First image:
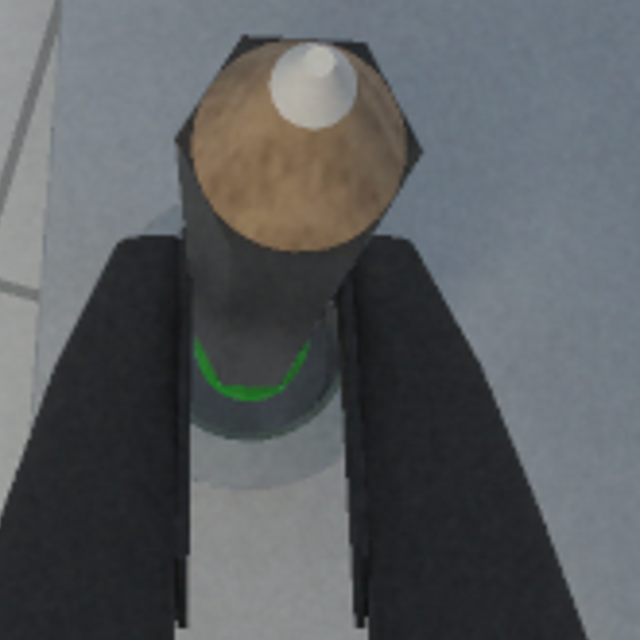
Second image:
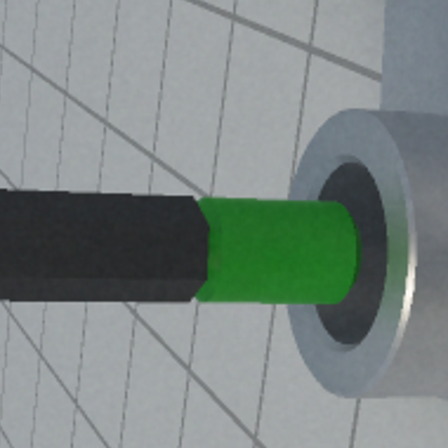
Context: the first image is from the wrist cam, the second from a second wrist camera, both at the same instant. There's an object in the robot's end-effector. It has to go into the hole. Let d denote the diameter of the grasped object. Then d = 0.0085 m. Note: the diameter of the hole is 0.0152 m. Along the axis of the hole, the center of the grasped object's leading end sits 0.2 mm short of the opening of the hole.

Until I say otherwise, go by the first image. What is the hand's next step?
It's lined up and straight, so push it straight in.
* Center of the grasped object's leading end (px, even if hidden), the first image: (249, 347)
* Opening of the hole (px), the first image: (249, 335)
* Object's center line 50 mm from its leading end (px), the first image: (261, 298)
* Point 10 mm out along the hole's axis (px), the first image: (250, 327)
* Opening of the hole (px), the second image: (340, 253)
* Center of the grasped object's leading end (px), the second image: (344, 253)
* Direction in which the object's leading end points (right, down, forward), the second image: [0.92, 0.02, 0.38]
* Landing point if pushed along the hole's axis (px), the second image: (345, 253)
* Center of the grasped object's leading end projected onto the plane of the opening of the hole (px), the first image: (249, 347)

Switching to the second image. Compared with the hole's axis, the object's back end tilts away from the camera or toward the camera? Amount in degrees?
0 deg
